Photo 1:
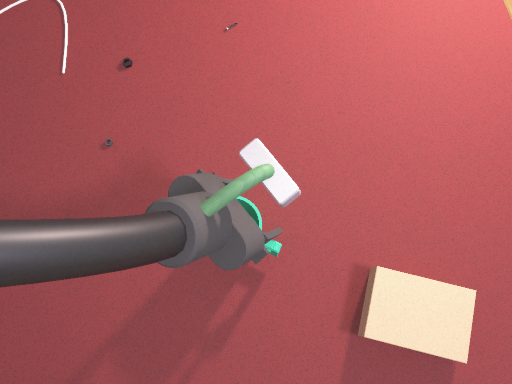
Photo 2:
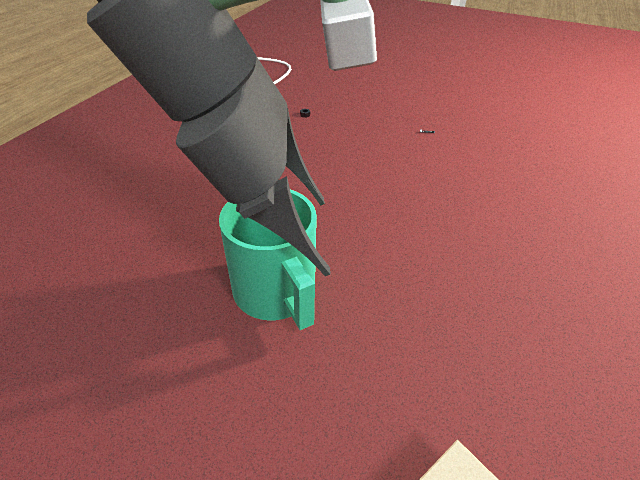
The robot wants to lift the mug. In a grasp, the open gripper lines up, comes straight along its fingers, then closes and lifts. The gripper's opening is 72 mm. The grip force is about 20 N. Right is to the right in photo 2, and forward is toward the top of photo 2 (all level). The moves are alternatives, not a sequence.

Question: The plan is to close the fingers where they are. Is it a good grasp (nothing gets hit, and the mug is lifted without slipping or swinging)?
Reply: No

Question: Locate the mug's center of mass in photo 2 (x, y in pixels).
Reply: (274, 263)

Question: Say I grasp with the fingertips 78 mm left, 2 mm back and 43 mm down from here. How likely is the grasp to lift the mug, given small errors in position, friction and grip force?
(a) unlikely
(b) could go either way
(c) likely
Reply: a
